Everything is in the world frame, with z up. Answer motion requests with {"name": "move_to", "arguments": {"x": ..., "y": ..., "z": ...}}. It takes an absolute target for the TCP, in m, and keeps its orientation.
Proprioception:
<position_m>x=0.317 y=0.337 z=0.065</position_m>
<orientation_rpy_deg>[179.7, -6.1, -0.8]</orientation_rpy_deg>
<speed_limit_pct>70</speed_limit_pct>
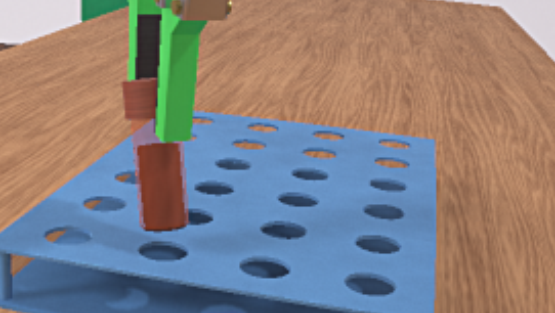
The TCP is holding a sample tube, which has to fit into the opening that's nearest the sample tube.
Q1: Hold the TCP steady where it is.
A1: {"name": "move_to", "arguments": {"x": 0.317, "y": 0.337, "z": 0.065}}
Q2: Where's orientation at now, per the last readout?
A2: [179.7, -6.1, -0.8]
